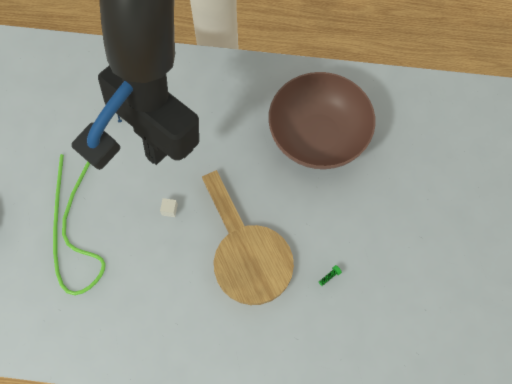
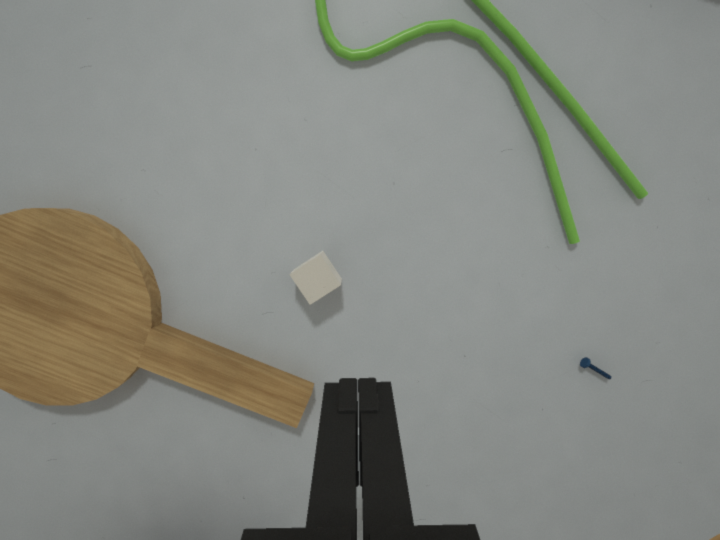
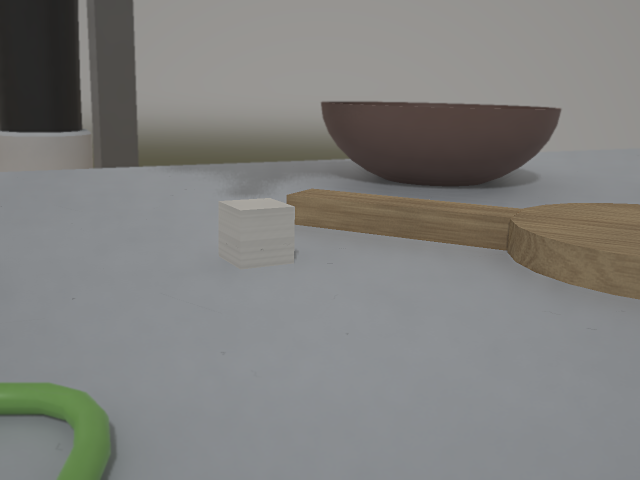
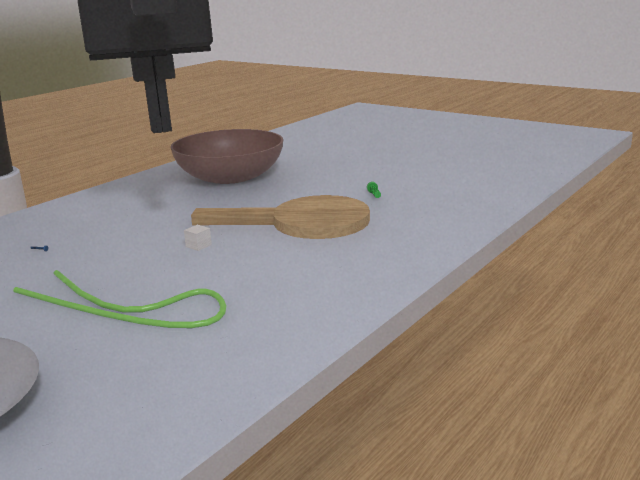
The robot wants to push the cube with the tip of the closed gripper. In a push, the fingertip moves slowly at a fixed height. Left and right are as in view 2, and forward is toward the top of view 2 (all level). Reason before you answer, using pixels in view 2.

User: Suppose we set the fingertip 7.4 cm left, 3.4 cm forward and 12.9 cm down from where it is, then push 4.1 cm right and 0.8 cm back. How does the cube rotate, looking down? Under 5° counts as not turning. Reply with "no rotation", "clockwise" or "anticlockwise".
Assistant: Center of mass: (316, 276)
Path: (235, 260) to (302, 272)
The line of the push goes through the center of mass.
That leaves almost no lever to turn it.
Answer: no rotation
